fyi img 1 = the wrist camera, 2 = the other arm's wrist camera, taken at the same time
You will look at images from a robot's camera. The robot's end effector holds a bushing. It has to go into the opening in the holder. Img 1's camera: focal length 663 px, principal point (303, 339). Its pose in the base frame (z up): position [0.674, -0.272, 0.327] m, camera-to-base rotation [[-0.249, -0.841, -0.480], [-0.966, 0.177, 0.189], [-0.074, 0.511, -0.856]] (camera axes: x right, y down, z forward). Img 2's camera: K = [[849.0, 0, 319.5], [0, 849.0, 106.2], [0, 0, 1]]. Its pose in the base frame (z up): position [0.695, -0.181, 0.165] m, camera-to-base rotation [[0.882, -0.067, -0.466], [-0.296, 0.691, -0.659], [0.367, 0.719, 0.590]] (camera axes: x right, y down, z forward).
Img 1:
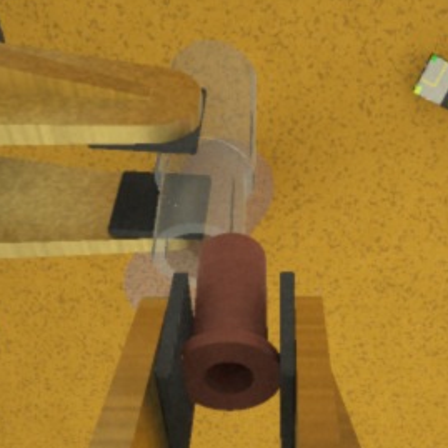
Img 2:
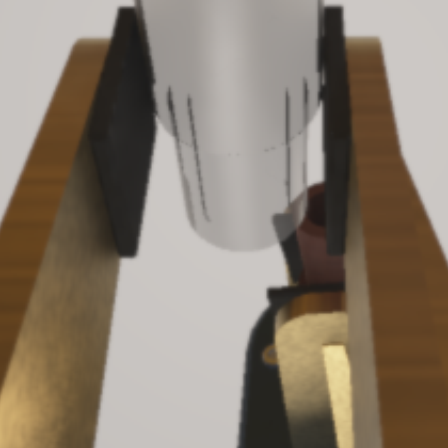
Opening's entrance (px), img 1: (198, 256)
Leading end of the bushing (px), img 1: (232, 259)
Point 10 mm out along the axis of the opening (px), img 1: (194, 305)
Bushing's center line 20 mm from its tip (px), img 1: (229, 368)
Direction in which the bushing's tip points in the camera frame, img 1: [-0.05, -0.73, 0.68]
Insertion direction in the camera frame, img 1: [-0.03, -0.80, 0.59]
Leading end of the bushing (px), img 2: (327, 208)
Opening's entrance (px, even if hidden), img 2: (246, 200)
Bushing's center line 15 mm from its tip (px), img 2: (336, 268)
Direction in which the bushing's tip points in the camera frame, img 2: [-0.10, -0.67, -0.73]
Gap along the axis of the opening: 9.9 mm
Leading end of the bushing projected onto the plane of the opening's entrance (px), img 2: (328, 161)
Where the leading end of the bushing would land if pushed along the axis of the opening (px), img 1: (234, 210)
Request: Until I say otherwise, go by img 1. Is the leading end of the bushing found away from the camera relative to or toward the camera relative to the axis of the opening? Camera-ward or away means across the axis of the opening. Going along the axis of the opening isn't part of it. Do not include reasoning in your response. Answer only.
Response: Toward
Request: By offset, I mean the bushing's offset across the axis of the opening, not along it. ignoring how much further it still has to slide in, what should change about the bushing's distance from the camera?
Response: make it farther
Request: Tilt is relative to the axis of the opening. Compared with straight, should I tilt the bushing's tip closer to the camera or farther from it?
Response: Closer to the camera.
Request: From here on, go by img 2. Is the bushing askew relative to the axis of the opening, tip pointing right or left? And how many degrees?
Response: Left, 7°
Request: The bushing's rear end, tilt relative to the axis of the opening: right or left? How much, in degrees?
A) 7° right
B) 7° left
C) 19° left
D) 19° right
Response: A
